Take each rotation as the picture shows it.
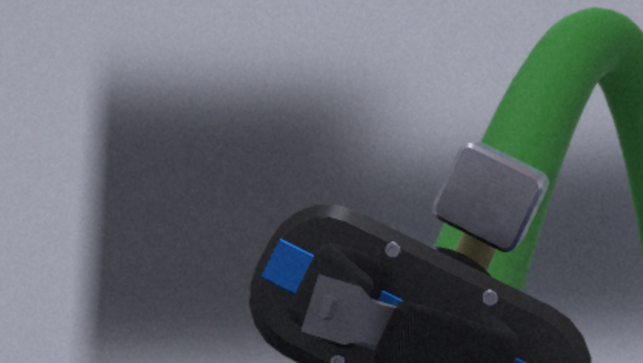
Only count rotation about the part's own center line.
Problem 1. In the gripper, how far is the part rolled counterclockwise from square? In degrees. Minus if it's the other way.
10
